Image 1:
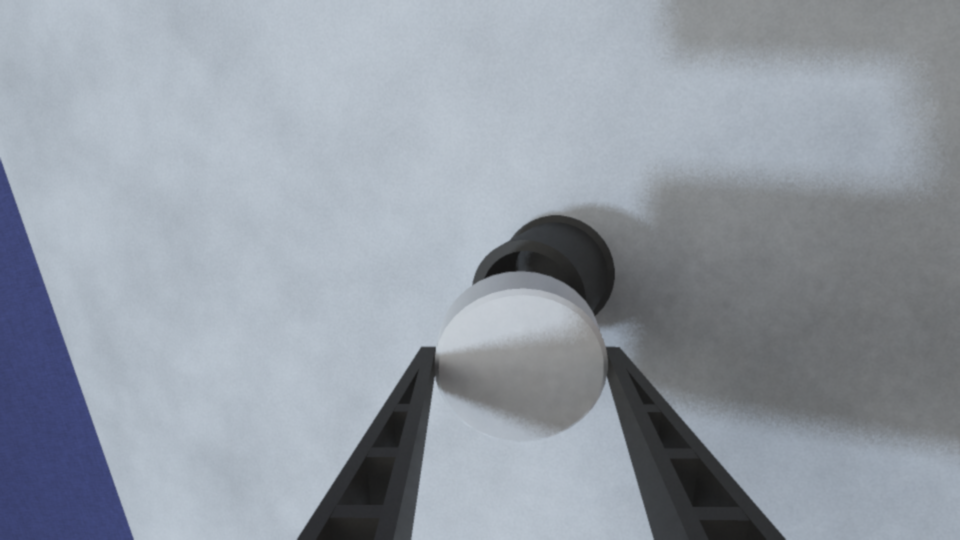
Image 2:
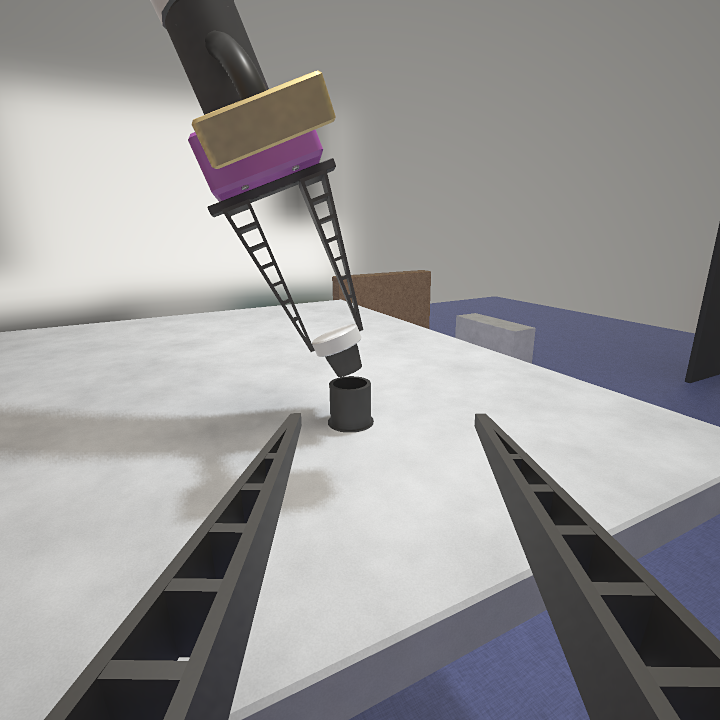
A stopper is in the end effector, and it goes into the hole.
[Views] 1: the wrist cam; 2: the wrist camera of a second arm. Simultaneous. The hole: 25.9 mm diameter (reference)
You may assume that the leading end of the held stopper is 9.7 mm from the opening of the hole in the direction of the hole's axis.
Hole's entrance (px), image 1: (527,298)
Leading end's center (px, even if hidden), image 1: (515,309)
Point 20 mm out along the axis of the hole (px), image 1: (502,320)
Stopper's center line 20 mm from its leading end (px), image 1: (518,346)
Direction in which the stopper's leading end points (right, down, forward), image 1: [0.02, -0.35, 0.94]
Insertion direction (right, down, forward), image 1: [0.36, -0.22, 0.91]
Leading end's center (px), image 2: (349,370)
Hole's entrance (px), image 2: (349,383)
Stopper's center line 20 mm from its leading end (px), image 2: (339,346)
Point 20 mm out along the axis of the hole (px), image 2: (349,357)
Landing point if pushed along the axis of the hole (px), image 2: (349,383)
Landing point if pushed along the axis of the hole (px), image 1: (527,299)
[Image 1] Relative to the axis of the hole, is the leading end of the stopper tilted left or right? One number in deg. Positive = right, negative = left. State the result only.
-20
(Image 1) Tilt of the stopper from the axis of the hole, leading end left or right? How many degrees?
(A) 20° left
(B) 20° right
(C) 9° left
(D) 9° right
A
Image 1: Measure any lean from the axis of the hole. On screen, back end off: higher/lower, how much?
Lower, 7°
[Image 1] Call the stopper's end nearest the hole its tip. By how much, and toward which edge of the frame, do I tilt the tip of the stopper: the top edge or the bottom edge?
7° toward the bottom edge
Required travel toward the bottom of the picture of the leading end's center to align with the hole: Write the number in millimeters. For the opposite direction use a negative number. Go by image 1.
-0.1
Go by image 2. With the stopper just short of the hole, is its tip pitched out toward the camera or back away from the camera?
Out toward the camera
